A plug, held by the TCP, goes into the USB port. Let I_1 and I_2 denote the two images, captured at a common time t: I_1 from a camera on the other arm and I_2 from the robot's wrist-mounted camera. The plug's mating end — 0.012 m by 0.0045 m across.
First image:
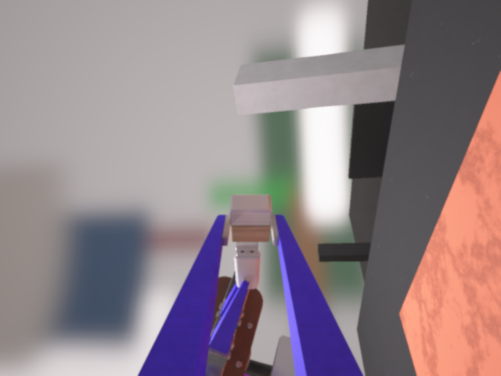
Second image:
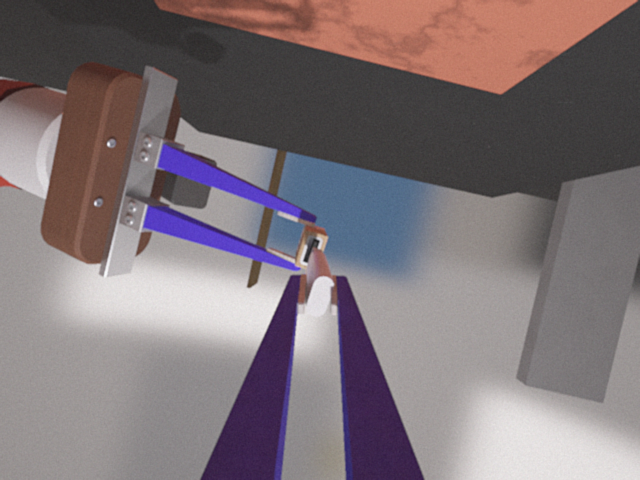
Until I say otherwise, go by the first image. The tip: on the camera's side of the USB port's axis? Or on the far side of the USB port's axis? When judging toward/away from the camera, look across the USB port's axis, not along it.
far side

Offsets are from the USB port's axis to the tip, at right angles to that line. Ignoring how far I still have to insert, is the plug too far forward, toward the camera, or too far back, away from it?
It's too far back.

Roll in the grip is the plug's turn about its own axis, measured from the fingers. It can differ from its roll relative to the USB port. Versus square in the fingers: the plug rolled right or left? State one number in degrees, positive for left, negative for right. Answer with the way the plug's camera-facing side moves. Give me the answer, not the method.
-16

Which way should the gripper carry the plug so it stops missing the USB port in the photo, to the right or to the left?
It should carry it to the right.
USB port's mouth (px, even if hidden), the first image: [250, 233]
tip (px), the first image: [247, 242]
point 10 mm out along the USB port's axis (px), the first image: [250, 243]
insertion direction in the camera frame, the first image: [0.00, -0.69, -0.72]
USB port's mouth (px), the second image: [311, 251]
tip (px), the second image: [313, 260]
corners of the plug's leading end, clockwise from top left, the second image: [312, 246], [322, 249], [314, 274], [304, 271]
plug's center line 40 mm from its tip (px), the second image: [318, 288]
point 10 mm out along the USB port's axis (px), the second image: [312, 255]
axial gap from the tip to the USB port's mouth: 10.3 mm
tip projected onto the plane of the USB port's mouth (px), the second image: [312, 255]
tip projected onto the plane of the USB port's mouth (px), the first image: [247, 231]
